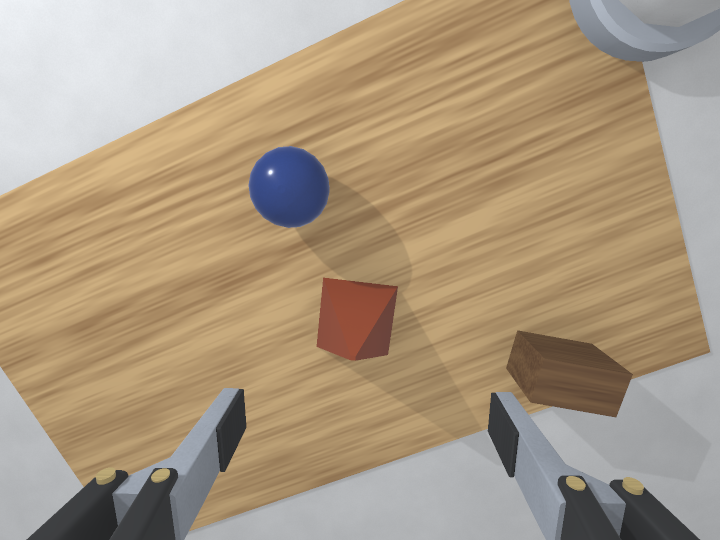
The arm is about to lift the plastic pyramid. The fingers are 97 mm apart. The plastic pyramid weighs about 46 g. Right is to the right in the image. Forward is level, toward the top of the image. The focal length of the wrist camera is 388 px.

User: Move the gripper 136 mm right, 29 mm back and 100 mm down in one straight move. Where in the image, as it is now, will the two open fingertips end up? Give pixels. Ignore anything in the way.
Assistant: [498, 361] and [647, 363]

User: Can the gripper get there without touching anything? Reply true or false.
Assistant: false
